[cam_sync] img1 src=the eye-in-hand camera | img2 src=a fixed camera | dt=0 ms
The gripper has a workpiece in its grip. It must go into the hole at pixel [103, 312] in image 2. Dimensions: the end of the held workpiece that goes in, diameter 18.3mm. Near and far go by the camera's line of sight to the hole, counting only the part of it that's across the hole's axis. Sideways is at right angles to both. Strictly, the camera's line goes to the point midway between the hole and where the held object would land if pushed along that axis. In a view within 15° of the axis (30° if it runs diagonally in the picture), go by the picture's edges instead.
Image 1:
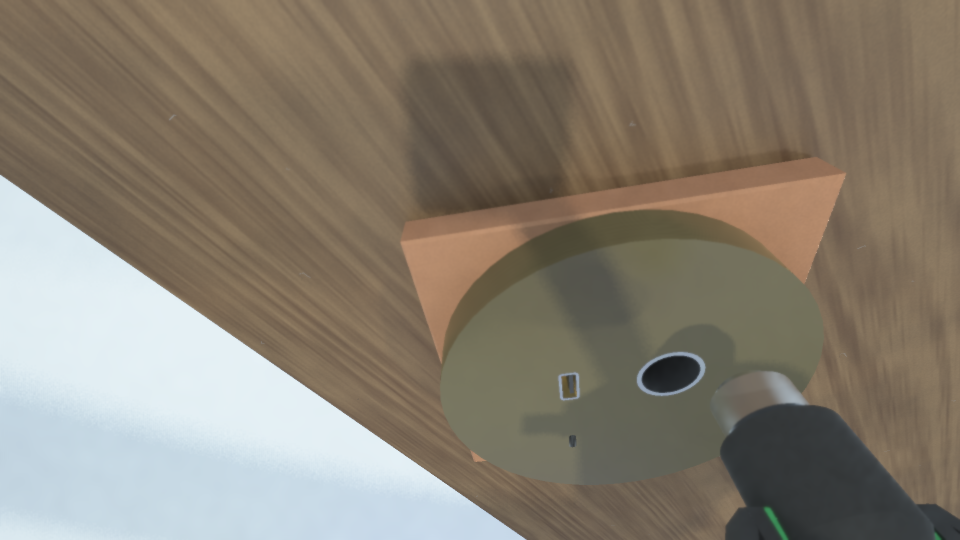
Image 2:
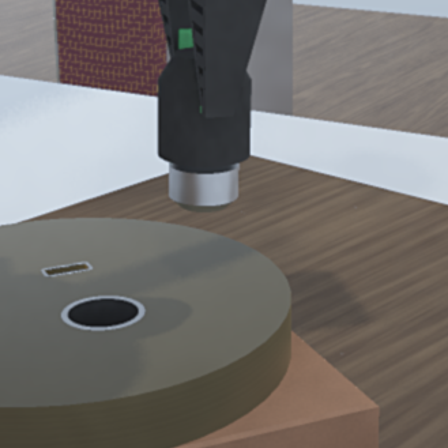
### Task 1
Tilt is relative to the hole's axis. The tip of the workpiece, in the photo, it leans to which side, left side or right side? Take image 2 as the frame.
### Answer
left

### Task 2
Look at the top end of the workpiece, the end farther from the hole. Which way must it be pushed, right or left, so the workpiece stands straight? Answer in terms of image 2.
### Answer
Left

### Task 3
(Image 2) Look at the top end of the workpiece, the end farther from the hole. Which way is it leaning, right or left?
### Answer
Right

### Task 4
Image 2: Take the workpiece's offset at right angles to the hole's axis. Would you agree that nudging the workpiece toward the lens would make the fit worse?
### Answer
No

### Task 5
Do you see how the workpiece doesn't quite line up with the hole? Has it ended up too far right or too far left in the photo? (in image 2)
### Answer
It's ended up too far right.
